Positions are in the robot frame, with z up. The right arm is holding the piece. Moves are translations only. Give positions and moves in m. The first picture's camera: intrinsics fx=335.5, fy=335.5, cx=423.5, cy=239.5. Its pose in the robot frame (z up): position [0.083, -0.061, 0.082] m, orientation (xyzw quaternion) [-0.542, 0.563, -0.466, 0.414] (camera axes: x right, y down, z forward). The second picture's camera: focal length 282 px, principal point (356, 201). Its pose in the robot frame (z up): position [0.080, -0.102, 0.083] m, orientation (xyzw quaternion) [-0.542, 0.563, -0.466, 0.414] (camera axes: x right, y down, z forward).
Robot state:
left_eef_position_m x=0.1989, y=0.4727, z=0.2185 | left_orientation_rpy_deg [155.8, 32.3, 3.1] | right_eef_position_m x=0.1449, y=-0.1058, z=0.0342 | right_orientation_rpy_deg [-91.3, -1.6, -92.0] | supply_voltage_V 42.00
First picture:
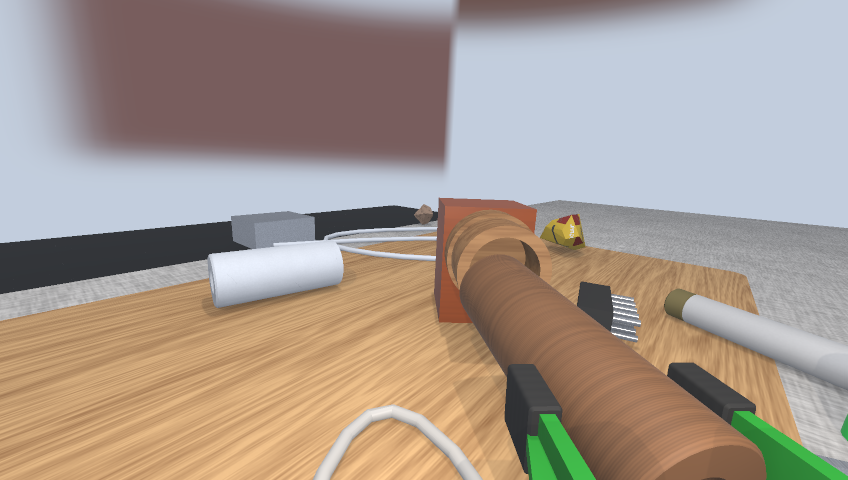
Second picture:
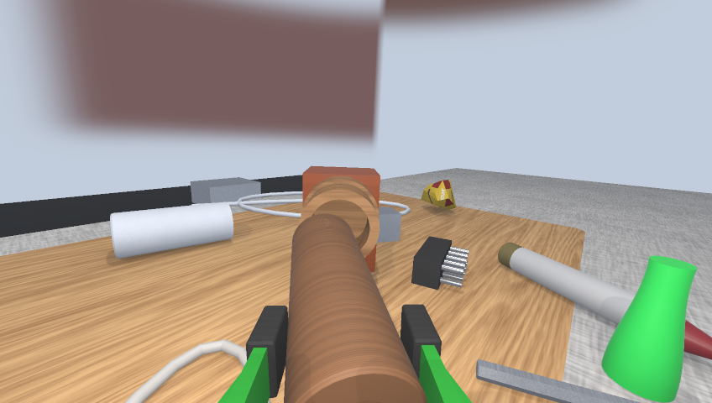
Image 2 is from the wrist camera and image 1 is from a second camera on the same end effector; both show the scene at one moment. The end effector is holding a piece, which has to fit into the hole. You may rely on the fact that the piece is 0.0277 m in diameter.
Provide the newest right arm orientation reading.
[-91.3, -1.6, -92.0]

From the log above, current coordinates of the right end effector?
x=0.1449, y=-0.1058, z=0.0342

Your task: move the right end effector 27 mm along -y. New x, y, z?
x=0.1449, y=-0.1328, z=0.0342
